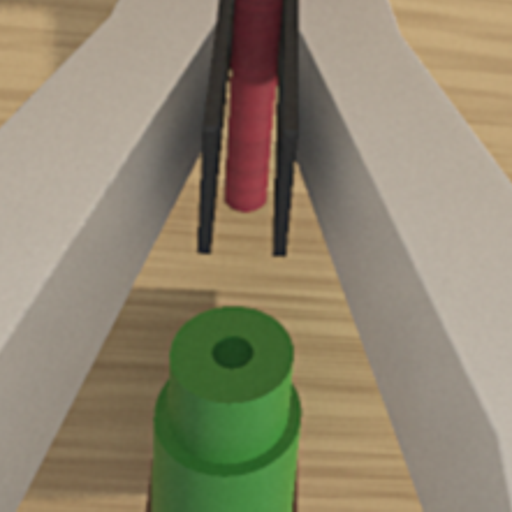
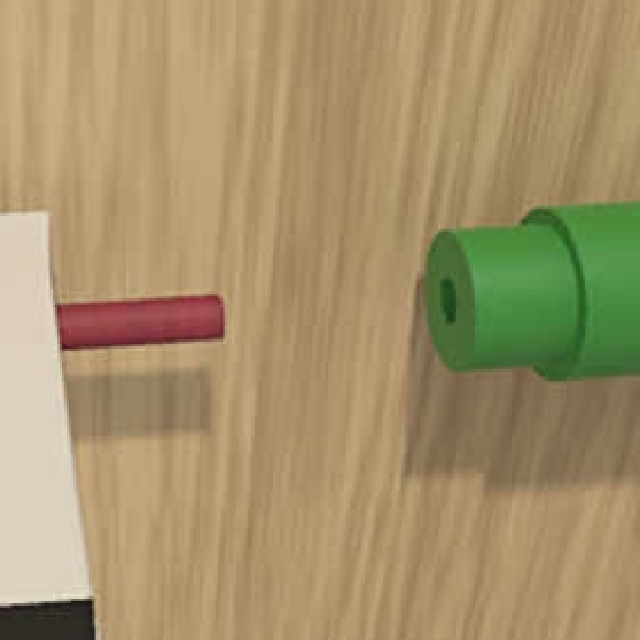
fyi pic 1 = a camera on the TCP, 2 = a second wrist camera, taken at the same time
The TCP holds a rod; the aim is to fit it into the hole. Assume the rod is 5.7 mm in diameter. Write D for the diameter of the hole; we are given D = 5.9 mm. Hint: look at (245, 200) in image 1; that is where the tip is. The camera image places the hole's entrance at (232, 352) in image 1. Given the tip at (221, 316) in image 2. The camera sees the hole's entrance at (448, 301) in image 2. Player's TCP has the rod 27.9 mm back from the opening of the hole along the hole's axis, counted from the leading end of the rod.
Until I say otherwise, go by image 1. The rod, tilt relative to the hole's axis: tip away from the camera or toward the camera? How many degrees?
0°
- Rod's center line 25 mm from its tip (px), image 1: (256, 35)
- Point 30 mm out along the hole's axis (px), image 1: (243, 184)
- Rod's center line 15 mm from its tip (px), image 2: (97, 325)
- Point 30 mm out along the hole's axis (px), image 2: (204, 317)
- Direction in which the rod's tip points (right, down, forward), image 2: [1.00, -0.07, 0.05]
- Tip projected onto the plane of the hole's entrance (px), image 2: (450, 301)
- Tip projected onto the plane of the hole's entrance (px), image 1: (234, 355)
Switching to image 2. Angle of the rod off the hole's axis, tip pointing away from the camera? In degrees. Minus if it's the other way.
0
